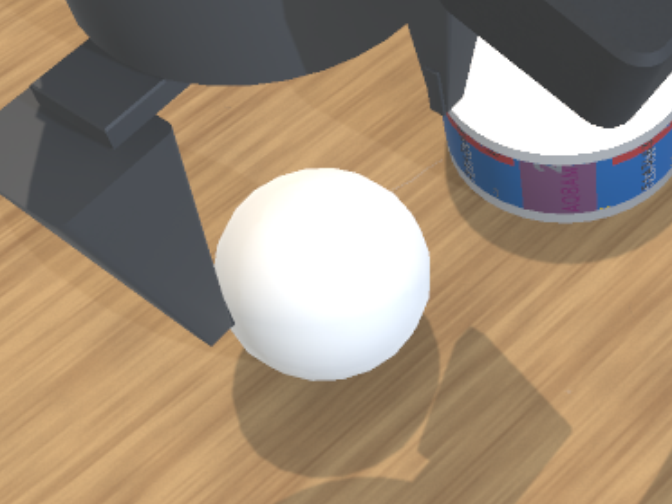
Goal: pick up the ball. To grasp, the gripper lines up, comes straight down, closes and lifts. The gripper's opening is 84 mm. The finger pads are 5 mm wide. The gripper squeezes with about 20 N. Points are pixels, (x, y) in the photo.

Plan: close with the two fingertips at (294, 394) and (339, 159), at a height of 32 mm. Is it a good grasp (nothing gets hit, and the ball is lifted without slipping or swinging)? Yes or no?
Yes
